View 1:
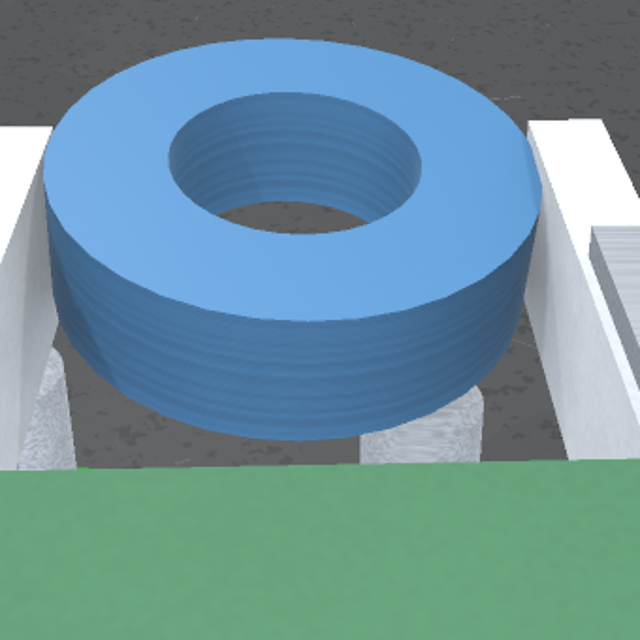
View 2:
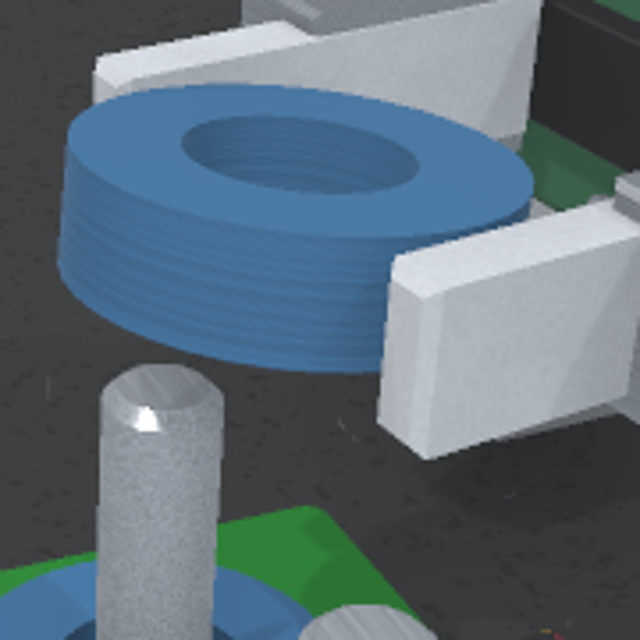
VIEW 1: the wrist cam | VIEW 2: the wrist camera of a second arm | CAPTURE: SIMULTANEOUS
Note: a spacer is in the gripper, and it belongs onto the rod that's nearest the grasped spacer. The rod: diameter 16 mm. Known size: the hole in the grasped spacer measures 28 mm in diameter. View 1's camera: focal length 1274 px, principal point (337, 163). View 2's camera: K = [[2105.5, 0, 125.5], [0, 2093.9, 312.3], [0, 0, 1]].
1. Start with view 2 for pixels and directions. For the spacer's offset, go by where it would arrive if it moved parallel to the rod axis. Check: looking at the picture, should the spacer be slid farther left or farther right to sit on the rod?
Farther left

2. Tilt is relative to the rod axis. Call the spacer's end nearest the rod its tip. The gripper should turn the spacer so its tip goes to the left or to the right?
So the tip goes to the right.

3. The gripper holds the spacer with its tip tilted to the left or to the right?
The tip is tilted to the left.

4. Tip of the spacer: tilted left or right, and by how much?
Left by 3°

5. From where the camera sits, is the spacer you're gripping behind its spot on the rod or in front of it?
In front

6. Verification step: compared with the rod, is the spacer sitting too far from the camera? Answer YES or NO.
NO

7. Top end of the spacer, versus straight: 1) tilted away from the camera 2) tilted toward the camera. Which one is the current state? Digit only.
1
